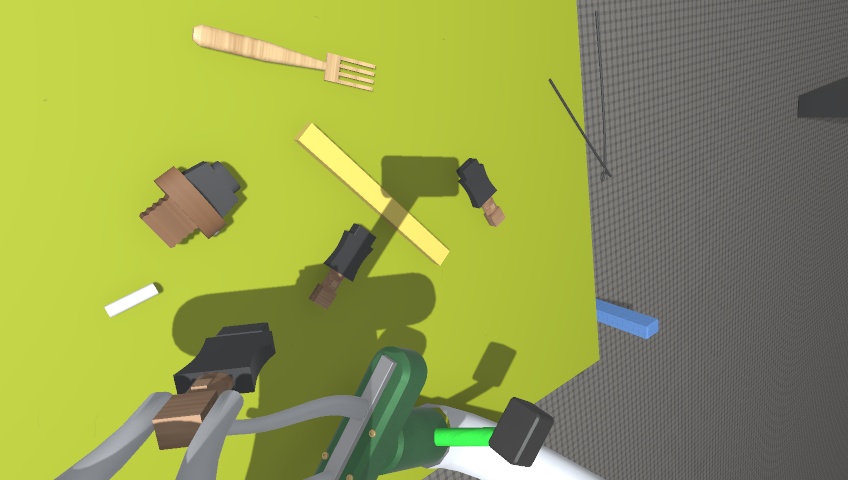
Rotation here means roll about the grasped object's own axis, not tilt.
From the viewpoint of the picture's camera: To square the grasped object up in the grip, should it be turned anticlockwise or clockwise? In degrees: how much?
clockwise, 6°
